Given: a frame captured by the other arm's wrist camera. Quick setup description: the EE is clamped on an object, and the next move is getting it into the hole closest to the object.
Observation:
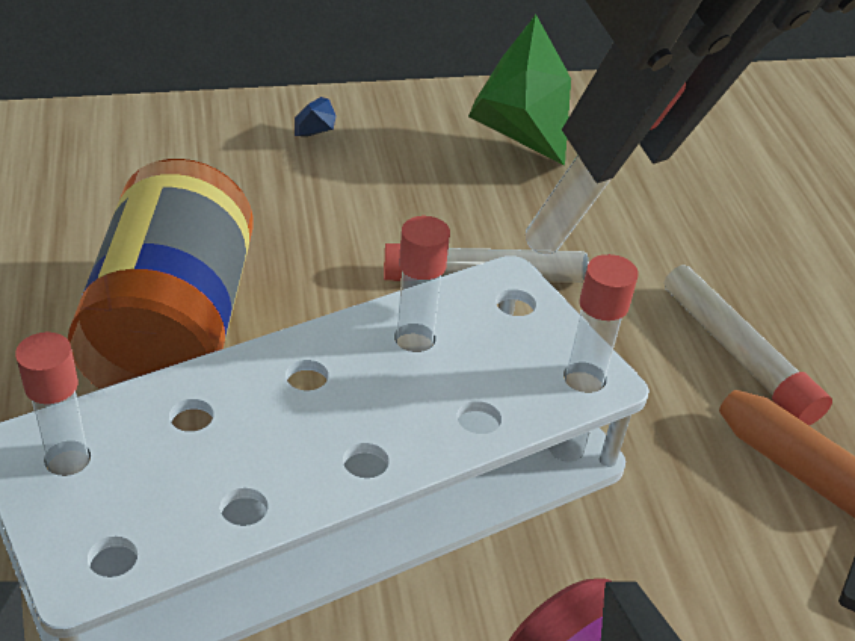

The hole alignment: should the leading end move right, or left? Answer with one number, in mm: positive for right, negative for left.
-3.8

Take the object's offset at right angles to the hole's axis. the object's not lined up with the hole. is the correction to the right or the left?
to the left

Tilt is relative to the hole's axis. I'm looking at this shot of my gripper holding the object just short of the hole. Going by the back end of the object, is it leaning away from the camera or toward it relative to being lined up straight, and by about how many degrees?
Toward the camera, 15°

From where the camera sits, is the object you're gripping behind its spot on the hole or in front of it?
Behind

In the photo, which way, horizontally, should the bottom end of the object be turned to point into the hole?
Right

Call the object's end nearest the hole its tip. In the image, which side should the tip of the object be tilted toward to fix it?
Right

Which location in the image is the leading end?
(541, 239)

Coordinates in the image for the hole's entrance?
(516, 302)

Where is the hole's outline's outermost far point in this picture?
(518, 289)

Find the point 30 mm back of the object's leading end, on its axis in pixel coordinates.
(587, 176)

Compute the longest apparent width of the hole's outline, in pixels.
41 px

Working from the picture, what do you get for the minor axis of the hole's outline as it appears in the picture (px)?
26 px

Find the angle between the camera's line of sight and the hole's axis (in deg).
49°

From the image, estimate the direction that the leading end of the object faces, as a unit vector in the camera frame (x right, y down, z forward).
[-0.21, 0.41, 0.89]

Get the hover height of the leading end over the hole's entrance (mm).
23.1 mm

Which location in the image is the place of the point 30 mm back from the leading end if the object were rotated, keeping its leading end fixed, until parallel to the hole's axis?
(559, 148)

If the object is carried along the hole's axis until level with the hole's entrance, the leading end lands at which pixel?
(529, 302)

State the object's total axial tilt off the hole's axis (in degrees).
22°
